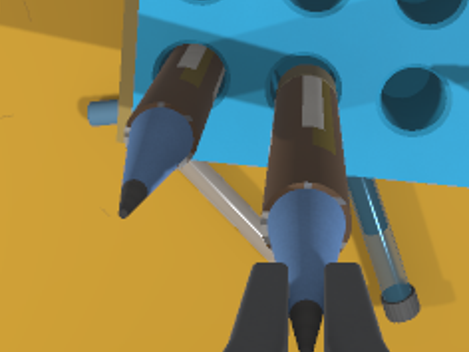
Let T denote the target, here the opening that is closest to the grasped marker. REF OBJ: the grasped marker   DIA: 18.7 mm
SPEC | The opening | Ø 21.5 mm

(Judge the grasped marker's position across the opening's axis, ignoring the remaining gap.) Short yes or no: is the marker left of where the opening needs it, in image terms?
No
